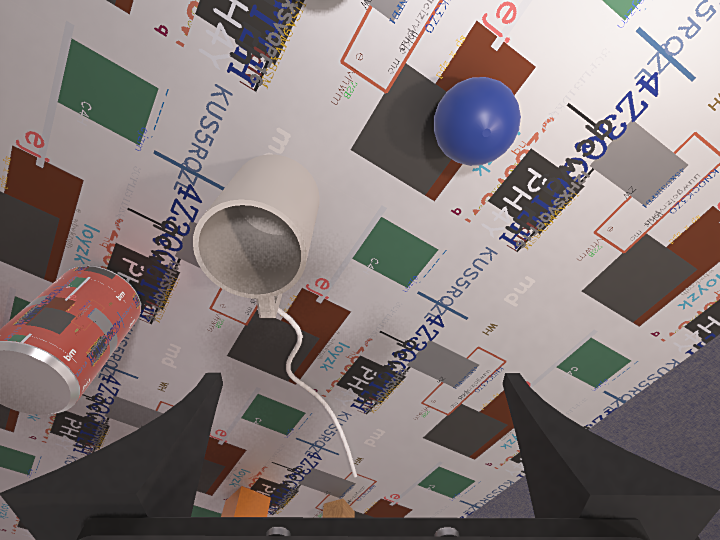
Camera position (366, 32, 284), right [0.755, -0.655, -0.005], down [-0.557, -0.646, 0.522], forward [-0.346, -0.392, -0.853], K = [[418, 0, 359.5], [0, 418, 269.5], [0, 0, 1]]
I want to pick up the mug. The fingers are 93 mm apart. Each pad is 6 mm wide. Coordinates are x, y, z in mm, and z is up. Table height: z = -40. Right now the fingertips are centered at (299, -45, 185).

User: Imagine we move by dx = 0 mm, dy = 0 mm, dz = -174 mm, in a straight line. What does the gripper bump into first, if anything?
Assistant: The mug

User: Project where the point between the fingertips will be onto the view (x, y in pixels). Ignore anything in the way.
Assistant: (362, 189)

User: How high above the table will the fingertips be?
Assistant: 51 mm
